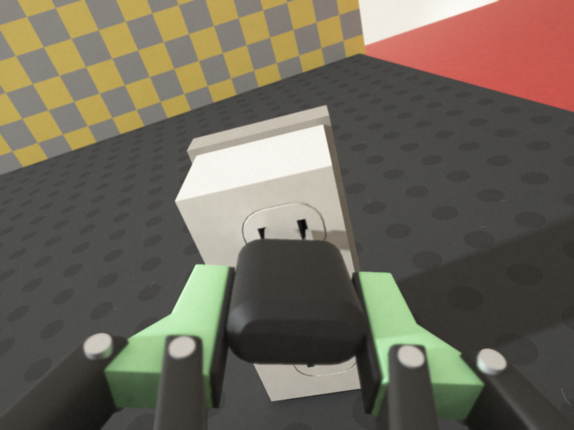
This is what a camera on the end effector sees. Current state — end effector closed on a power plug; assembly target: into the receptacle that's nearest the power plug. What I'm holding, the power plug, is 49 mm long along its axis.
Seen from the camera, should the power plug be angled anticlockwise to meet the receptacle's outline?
Yes

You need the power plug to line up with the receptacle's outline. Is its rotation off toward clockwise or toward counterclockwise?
It's off toward clockwise.

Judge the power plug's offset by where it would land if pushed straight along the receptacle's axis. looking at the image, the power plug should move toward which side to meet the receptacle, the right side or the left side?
the left side

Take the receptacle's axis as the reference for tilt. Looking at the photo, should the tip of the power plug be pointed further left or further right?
It should be pointed further right.

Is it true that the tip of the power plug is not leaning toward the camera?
Yes

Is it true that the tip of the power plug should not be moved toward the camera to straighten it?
No
